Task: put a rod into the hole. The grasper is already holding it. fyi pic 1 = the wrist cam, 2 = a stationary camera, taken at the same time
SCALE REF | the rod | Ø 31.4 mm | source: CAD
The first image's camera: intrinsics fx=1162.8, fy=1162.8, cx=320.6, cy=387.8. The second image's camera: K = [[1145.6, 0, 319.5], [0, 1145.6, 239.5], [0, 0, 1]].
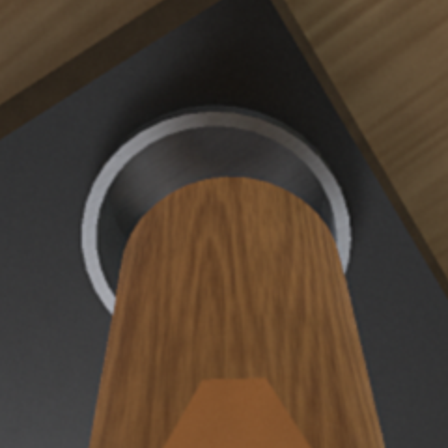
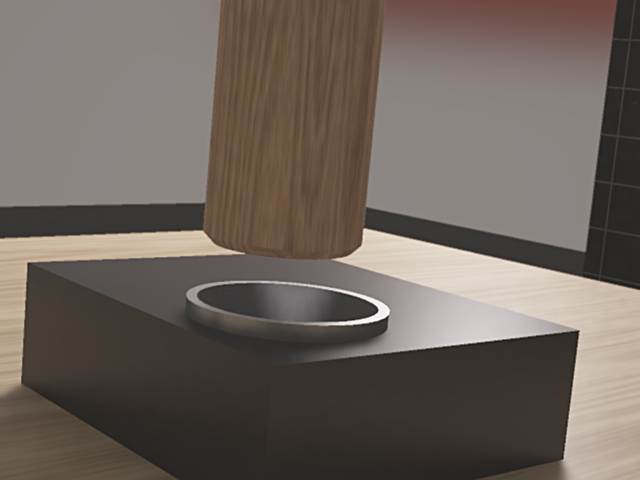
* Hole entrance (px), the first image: [217, 243]
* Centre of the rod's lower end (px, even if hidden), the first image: [232, 277]
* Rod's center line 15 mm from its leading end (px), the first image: [233, 324]
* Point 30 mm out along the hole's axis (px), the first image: [218, 334]
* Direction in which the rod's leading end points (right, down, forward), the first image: [-0.08, -0.49, 0.87]
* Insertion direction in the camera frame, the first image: [-0.08, -0.49, 0.87]
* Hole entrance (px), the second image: [288, 301]
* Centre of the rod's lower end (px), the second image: [282, 246]
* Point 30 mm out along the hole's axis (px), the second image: [301, 150]
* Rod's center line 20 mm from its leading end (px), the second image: [290, 145]
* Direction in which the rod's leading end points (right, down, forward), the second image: [-0.09, 0.98, 0.15]
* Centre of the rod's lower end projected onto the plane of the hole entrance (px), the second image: [277, 299]
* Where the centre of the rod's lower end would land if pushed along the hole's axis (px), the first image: [231, 248]
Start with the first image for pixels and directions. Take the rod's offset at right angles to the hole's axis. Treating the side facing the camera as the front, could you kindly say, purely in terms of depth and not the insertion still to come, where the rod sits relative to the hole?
Behind it
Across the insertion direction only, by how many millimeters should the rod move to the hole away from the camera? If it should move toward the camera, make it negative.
-0.8 mm
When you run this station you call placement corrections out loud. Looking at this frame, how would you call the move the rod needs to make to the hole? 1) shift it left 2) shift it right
1
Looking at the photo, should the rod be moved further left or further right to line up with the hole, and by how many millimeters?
Further left, 2.1 mm
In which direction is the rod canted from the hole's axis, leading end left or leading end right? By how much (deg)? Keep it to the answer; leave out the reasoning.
Right, 0.1°
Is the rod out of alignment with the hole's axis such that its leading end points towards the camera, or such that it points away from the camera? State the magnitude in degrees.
Away, 0.1°
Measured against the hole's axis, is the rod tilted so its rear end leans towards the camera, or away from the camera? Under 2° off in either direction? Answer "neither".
neither
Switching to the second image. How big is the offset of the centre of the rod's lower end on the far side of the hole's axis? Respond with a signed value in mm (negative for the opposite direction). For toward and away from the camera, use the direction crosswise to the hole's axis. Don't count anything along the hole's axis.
0.5
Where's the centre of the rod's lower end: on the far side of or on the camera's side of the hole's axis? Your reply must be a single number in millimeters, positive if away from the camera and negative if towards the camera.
0.5
